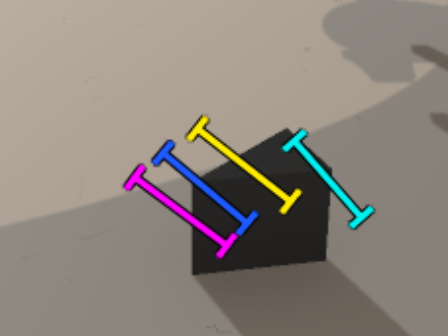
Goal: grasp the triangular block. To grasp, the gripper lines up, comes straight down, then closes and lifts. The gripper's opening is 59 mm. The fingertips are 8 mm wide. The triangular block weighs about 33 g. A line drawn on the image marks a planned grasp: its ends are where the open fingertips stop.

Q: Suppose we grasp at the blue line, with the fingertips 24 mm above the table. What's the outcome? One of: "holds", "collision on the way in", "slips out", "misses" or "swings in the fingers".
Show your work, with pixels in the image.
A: Open fingertips: (163, 153) and (247, 223)
Way in: clear.
The fingers overlap it by 19 mm from their tips.
Width at the pads: 14 mm
Once gripped, the pads press on it about 20° from head-on.
Weight: about 33 g
Center of mass: (269, 205), 16 mm horizontally from the middle of where it's gripped
The pads can hold that.
Answer: holds
